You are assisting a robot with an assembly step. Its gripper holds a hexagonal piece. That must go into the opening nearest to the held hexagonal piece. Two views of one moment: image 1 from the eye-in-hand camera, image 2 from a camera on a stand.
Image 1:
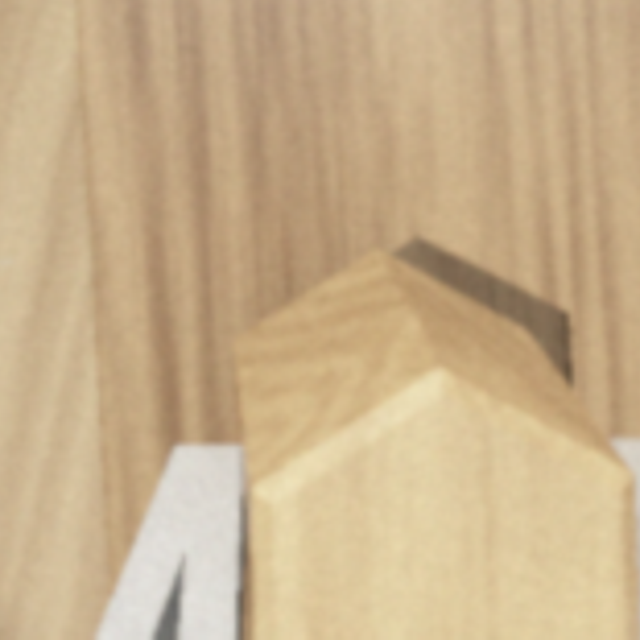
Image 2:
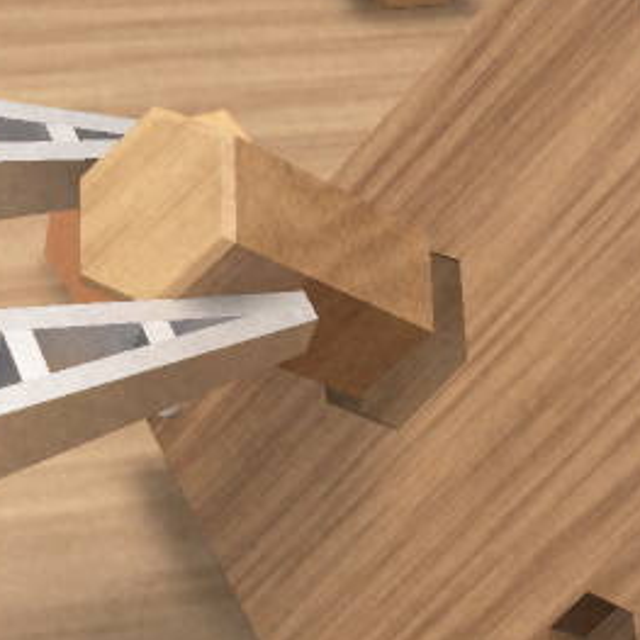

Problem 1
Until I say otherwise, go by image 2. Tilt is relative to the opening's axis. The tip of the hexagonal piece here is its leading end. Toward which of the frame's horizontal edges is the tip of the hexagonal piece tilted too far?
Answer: Toward the bottom edge

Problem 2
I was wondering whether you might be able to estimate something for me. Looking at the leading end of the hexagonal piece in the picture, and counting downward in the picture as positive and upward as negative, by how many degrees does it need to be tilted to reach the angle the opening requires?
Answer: -2°

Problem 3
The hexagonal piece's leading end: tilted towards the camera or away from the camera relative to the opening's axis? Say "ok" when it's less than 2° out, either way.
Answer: Away

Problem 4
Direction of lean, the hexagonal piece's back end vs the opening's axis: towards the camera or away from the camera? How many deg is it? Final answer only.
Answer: Towards, 7°

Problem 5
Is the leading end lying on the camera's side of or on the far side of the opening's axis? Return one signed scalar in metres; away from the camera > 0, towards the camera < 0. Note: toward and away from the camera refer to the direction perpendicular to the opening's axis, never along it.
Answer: 0.0026

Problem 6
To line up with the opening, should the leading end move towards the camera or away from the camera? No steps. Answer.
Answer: Towards

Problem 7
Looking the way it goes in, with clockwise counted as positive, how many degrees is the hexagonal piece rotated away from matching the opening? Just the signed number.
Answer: +2

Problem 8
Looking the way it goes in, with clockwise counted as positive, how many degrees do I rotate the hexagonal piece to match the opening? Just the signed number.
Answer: -2
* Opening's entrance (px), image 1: [428, 404]
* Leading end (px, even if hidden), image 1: [381, 419]
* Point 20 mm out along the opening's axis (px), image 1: [440, 515]
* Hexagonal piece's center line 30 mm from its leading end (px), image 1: [430, 551]
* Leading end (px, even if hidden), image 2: [359, 302]
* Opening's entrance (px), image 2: [391, 332]
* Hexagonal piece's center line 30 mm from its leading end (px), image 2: [201, 231]
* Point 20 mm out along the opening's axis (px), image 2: [273, 290]
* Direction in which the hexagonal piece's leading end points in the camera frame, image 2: [0.63, 0.28, 0.72]
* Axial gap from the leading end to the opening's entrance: 0.0038 m
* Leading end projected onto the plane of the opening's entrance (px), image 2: [381, 310]
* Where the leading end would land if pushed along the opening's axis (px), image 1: [380, 400]

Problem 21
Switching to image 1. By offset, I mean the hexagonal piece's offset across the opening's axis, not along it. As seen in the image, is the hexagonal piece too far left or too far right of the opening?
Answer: Too far left
